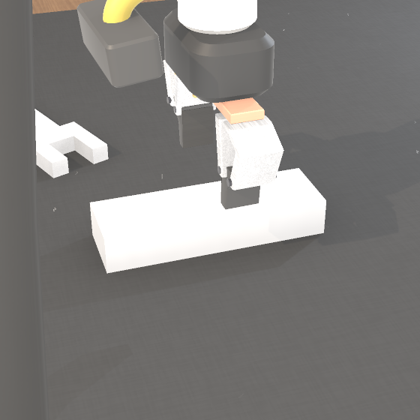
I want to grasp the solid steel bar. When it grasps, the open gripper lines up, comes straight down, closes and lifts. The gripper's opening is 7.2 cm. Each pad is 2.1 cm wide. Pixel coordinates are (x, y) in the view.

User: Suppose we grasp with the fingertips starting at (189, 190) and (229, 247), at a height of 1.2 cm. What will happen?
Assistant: It's held firmly, and lifts cleanly.
